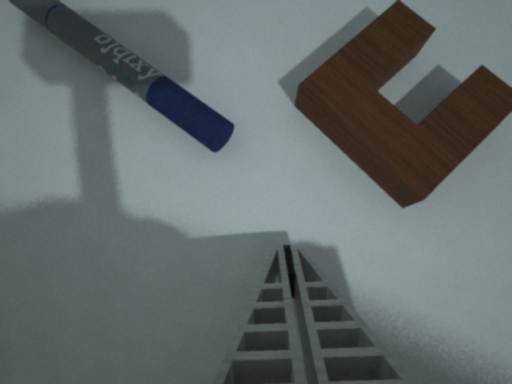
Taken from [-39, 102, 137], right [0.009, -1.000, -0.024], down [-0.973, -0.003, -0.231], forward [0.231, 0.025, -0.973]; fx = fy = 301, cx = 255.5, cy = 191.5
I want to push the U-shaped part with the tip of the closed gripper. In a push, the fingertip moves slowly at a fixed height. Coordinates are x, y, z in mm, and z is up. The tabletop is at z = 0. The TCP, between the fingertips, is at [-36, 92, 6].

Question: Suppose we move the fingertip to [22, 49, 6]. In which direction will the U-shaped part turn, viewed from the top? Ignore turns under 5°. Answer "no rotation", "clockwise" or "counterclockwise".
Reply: no rotation

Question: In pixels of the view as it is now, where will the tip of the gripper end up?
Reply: [378, 129]

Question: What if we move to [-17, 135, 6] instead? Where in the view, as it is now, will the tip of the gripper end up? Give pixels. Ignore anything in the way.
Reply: [189, 212]

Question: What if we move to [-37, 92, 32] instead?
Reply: [292, 258]
